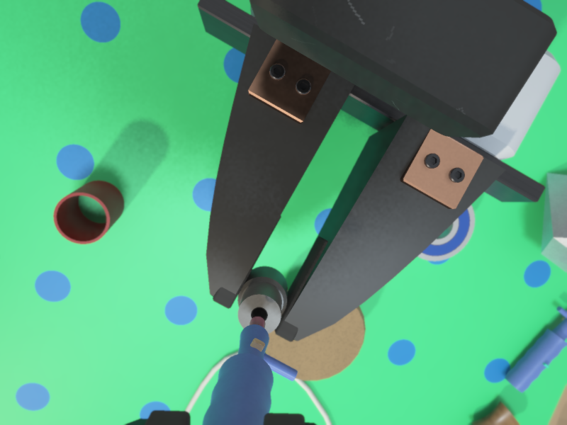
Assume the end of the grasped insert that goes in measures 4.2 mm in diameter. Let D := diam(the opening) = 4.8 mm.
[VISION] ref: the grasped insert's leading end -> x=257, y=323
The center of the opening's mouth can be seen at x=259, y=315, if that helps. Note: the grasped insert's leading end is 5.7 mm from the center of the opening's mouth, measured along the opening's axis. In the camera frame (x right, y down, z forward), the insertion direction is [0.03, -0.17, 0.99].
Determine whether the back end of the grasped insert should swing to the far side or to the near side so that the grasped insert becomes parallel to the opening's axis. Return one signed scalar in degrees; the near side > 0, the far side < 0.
0
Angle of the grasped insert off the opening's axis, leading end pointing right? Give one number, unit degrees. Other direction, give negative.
0
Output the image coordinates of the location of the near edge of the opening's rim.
x=260, y=307
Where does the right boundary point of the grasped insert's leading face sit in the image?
x=264, y=324
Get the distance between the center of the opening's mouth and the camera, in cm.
13.1 cm
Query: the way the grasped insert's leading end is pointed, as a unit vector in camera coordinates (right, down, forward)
[0.03, -0.17, 0.99]
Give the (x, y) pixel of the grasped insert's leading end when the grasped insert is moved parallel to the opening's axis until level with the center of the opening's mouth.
x=259, y=314
